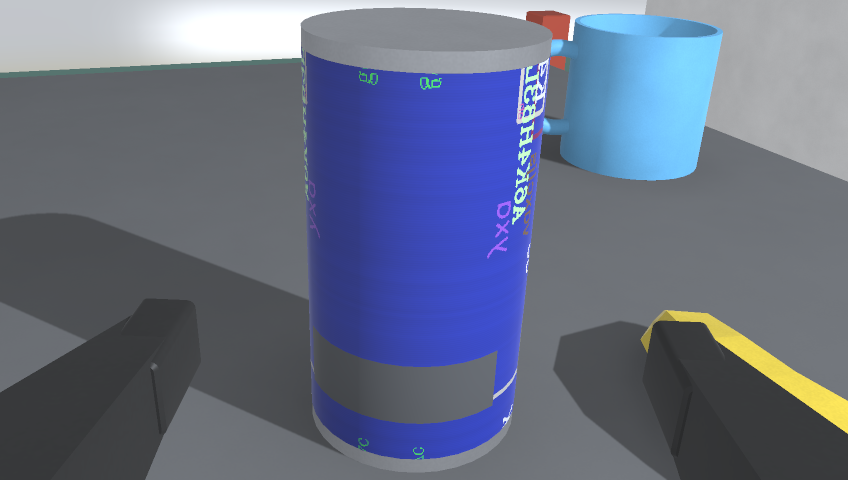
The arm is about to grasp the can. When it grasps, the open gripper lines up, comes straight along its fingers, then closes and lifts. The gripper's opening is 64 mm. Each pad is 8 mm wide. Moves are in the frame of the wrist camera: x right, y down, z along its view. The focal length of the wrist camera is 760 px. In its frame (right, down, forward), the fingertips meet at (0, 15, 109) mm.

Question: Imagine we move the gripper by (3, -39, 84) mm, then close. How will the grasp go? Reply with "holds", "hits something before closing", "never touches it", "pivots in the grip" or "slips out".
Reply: slips out
